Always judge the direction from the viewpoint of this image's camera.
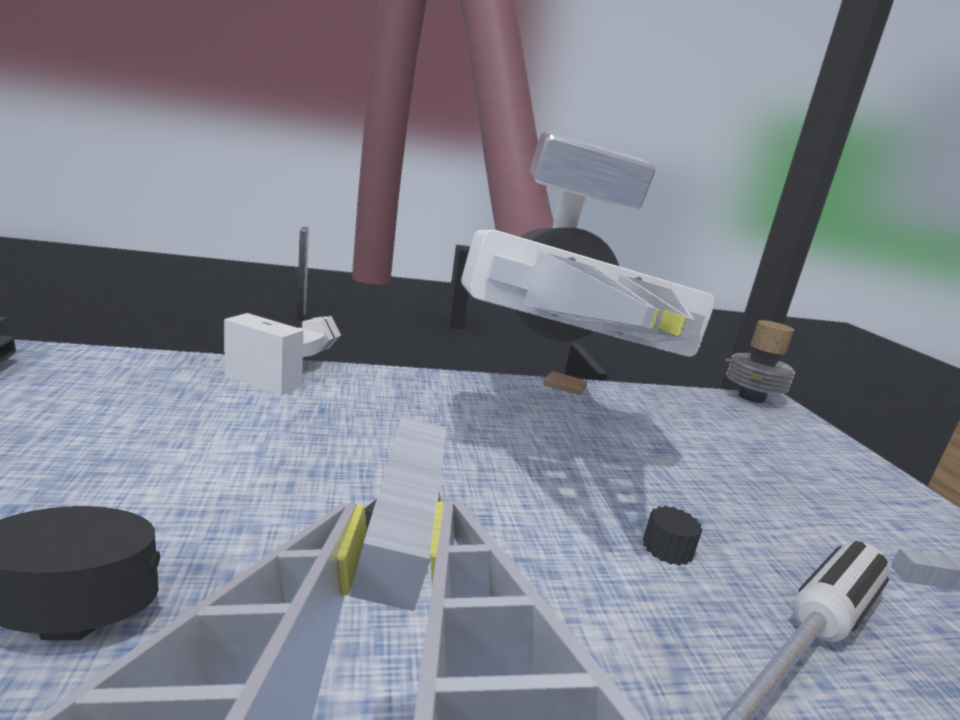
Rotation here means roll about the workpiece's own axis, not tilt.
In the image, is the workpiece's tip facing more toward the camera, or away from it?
Away
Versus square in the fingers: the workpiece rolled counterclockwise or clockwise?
Clockwise
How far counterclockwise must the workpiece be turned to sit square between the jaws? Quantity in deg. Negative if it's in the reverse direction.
+17.7
